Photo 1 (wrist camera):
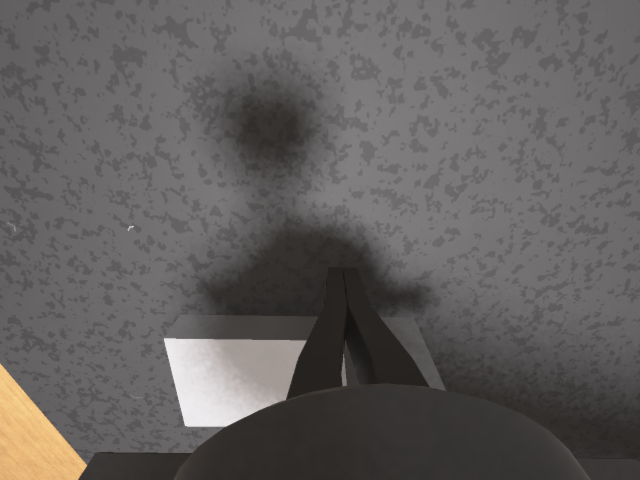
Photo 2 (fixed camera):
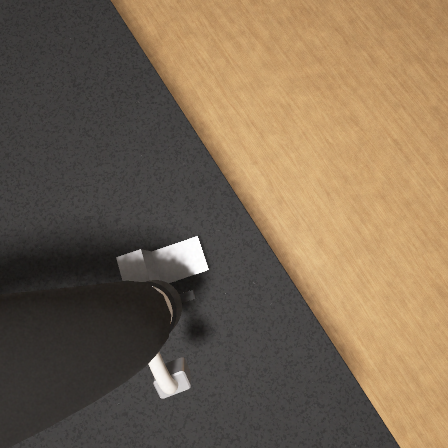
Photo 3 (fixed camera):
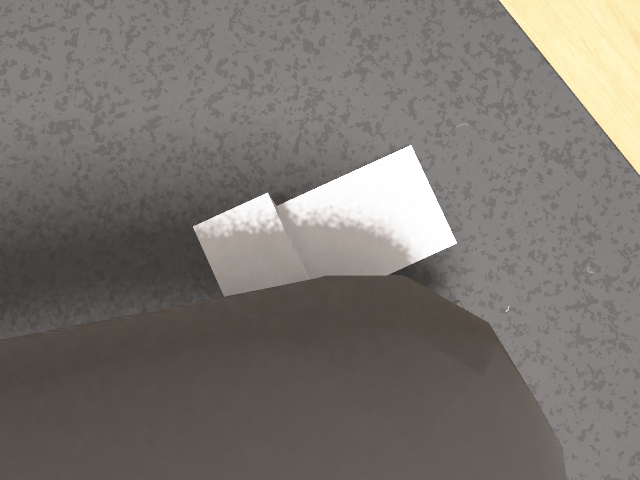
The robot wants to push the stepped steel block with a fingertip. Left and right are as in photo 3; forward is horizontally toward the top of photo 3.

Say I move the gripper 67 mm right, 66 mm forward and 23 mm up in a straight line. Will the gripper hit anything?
No
